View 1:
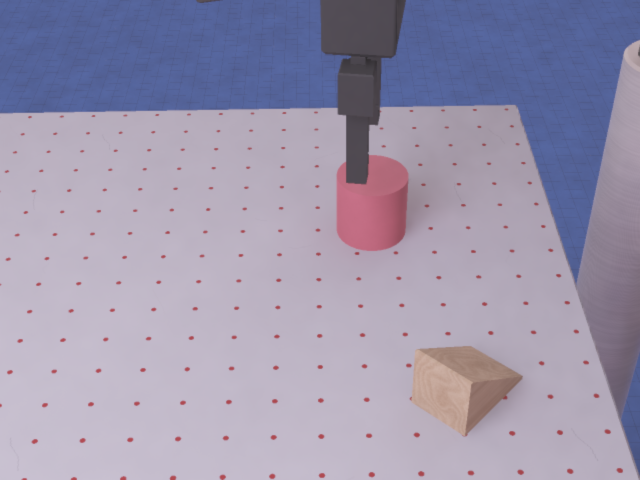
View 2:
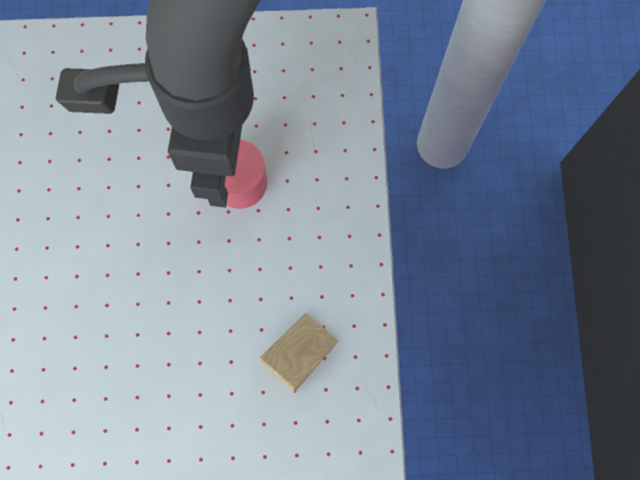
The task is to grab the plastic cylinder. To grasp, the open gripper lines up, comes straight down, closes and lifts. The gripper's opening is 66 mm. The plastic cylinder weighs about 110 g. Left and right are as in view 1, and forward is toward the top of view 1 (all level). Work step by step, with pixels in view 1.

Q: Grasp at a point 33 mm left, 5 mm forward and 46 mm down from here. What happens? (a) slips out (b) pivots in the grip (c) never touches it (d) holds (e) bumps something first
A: Open fingertips: [313, 219] and [326, 170]
Their height above the table: 32 mm
Way in: clear.
Between the pads: nothing. They close 6 mm to the side of it.
Answer: c
